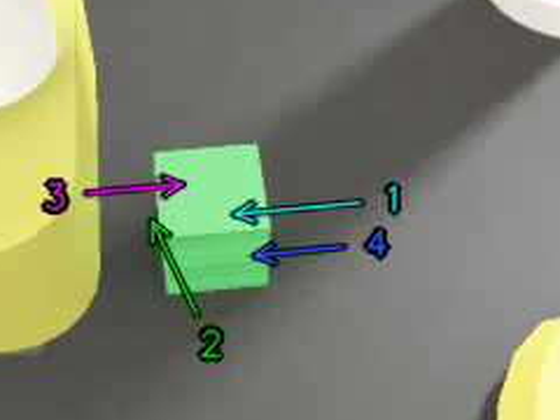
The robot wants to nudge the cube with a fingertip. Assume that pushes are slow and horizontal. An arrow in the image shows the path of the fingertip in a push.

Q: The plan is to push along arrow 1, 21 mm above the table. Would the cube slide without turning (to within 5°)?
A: Yes
